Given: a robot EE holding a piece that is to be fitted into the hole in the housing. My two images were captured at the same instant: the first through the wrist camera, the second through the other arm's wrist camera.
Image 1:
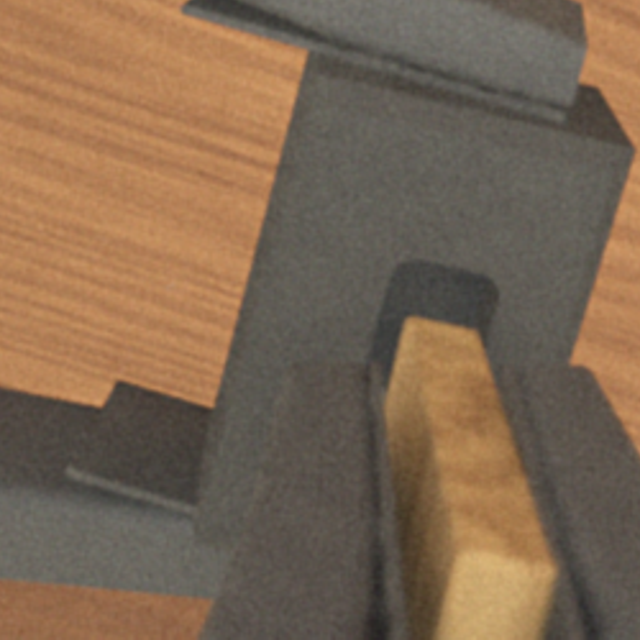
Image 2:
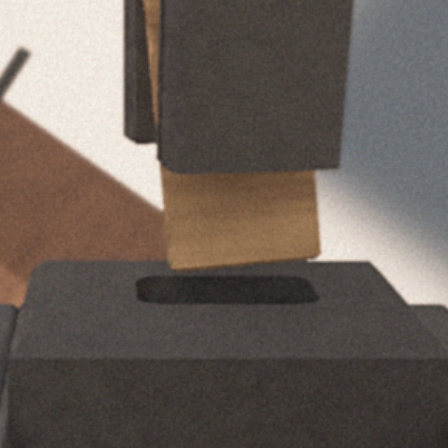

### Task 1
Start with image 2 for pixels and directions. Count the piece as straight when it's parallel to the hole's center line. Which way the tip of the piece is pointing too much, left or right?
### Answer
It points too much to the right.
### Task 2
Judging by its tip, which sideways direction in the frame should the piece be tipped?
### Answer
Left
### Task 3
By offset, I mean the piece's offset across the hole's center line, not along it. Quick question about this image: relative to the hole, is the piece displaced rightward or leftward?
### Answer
It's displaced rightward.
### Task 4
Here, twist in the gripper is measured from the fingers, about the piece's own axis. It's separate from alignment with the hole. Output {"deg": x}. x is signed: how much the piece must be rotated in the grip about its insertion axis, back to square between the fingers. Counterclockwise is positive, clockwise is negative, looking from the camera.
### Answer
{"deg": 12}
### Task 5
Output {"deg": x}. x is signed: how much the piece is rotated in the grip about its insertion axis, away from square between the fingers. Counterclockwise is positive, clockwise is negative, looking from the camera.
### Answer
{"deg": -12}
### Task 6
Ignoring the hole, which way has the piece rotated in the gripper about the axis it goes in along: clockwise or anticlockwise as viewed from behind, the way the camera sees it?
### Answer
clockwise
